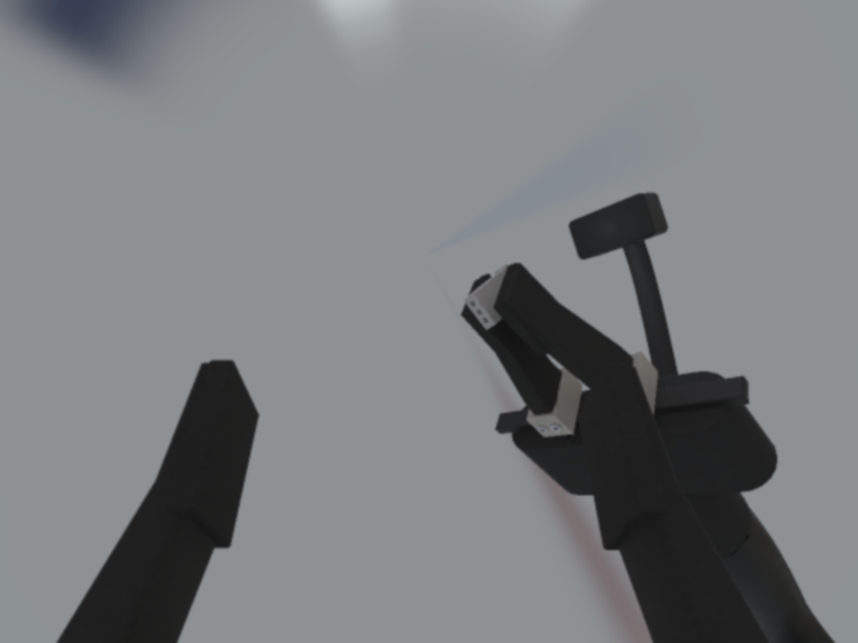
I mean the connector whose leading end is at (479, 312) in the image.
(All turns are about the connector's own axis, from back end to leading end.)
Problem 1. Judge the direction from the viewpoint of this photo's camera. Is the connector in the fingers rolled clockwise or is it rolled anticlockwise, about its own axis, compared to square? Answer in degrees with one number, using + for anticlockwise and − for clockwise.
+12
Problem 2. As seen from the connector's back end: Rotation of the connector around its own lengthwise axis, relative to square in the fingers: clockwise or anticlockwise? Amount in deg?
12° clockwise
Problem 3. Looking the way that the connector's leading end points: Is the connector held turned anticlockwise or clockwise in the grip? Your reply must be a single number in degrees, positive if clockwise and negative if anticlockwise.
+12
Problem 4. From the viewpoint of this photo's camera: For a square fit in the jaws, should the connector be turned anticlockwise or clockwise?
clockwise
